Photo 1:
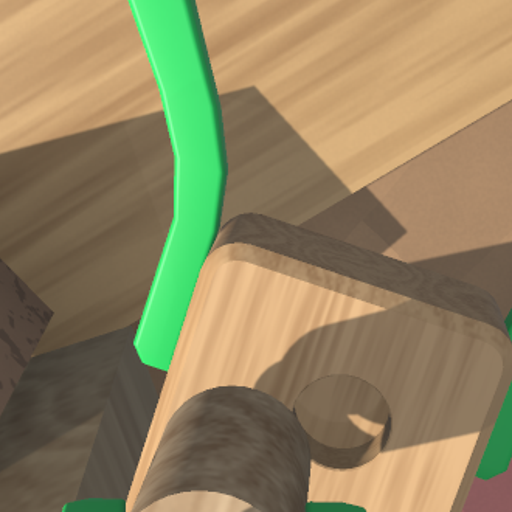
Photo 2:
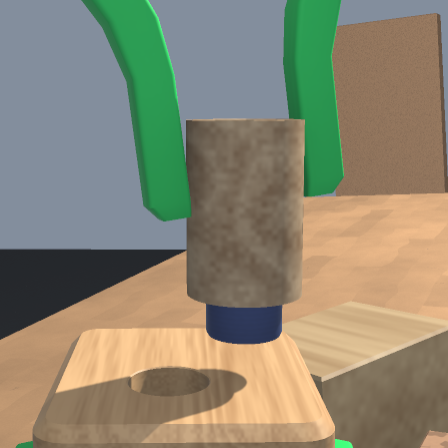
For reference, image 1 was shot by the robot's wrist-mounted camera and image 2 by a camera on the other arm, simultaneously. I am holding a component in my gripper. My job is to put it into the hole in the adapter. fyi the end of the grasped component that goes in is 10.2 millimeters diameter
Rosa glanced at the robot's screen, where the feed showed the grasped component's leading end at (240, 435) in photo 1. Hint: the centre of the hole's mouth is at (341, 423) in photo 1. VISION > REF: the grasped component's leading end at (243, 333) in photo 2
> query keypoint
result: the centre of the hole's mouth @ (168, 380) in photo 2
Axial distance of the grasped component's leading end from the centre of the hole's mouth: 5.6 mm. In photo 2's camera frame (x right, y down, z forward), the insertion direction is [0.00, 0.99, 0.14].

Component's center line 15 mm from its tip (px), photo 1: (224, 501)
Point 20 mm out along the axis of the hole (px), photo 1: (336, 509)
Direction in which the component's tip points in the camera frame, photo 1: [0.11, -0.17, 0.98]
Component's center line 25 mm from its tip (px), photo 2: (244, 147)
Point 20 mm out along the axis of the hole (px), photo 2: (167, 231)
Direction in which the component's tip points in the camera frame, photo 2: [0.01, 0.99, 0.14]
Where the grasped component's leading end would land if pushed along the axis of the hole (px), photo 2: (243, 373)
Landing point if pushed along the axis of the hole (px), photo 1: (246, 414)

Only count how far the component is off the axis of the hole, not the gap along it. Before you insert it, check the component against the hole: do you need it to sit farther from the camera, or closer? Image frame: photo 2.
Closer

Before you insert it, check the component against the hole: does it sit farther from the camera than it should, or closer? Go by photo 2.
Farther

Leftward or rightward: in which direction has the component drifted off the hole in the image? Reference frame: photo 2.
Rightward

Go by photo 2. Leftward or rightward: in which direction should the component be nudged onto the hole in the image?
Leftward

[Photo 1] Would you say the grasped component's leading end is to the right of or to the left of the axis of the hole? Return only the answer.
Left

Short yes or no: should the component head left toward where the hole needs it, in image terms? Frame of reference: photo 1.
No
